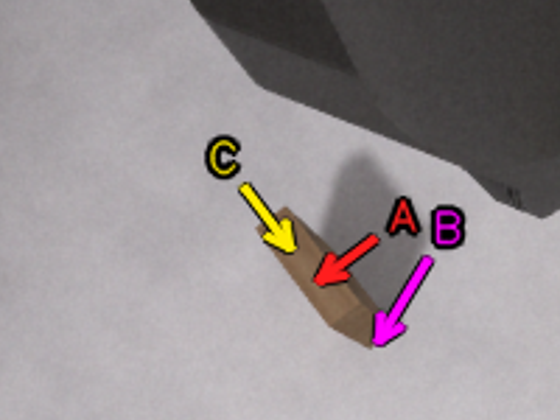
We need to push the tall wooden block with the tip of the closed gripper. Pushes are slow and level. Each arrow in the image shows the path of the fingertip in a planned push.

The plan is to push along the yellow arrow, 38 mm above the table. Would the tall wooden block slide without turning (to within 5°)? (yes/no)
yes
